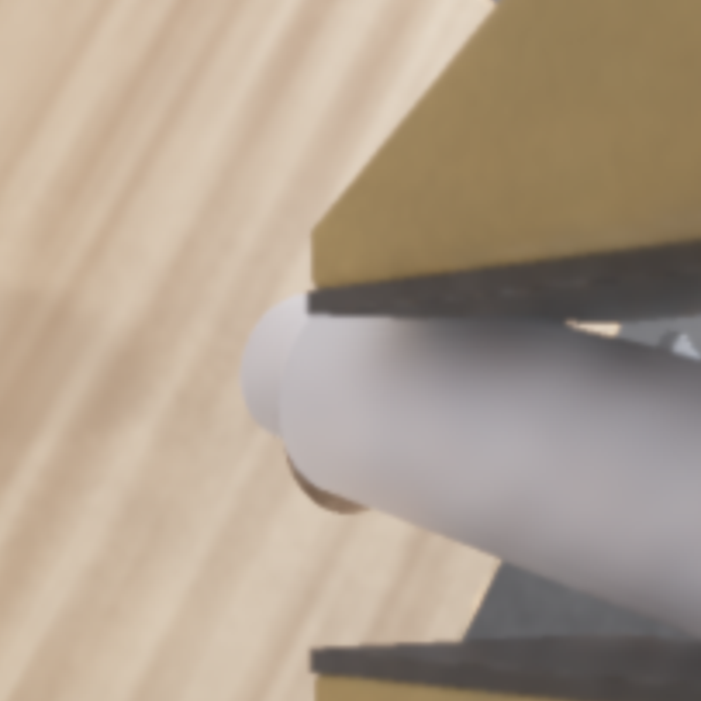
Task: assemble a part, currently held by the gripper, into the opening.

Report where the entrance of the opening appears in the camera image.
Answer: (348, 439)
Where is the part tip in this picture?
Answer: (296, 365)
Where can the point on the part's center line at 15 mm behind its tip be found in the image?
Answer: (502, 431)
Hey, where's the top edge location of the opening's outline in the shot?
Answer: (344, 363)
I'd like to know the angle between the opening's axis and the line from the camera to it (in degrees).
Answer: 34
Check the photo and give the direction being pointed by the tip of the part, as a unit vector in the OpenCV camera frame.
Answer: [-0.54, -0.25, 0.80]
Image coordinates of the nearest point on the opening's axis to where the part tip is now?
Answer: (406, 437)
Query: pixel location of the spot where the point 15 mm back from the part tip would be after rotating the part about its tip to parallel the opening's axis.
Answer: (478, 349)
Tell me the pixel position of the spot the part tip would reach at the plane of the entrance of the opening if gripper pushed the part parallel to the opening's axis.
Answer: (241, 369)
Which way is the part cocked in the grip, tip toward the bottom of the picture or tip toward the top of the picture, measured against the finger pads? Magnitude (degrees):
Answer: 14 degrees up
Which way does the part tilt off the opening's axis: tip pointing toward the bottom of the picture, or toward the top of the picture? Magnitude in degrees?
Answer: 15 degrees up
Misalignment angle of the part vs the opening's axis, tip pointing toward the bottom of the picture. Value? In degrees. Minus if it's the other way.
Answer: -15
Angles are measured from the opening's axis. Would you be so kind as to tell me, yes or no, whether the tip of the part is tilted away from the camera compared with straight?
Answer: No
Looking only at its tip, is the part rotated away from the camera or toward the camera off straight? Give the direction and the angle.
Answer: Toward the camera, 6°
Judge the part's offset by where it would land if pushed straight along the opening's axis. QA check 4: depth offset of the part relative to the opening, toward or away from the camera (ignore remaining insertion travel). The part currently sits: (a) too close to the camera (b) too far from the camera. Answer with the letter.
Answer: a
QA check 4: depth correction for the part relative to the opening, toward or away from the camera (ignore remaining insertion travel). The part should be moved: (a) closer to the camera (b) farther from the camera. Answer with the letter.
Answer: b
